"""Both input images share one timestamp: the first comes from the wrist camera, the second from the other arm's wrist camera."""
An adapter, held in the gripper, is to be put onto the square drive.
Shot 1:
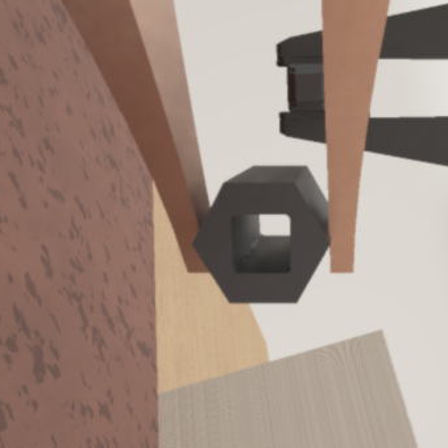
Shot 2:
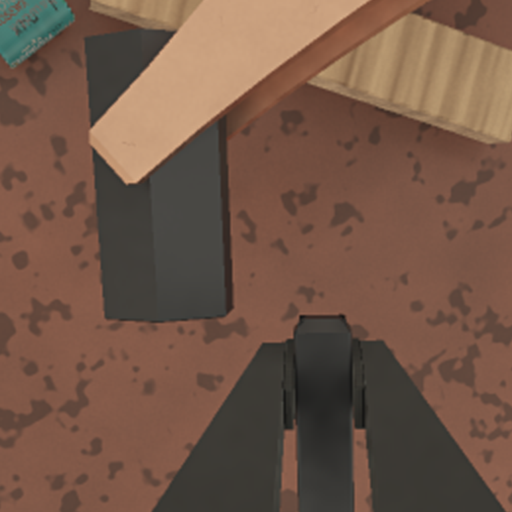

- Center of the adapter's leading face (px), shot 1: (281, 212)
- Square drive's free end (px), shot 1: (308, 87)
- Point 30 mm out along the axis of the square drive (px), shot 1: (300, 81)
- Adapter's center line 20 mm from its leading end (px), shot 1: (273, 224)
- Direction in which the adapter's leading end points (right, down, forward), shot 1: [0.00, -0.33, 0.95]
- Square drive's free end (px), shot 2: (322, 317)
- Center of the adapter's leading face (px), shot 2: (171, 314)
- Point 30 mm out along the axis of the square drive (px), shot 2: (318, 128)
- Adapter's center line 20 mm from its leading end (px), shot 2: (164, 196)
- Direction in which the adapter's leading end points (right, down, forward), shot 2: [0.02, 0.98, 0.22]
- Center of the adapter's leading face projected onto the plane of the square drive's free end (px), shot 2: (171, 315)
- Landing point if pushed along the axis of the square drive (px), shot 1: (281, 212)
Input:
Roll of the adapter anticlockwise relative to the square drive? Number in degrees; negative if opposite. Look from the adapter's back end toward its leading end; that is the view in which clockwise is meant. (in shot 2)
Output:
-1
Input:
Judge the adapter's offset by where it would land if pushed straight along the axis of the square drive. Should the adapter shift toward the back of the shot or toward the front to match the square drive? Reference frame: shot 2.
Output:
Toward the front
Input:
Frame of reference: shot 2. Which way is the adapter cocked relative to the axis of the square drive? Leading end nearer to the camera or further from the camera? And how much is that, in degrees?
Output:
0°
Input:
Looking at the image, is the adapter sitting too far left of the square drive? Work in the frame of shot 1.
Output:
Yes
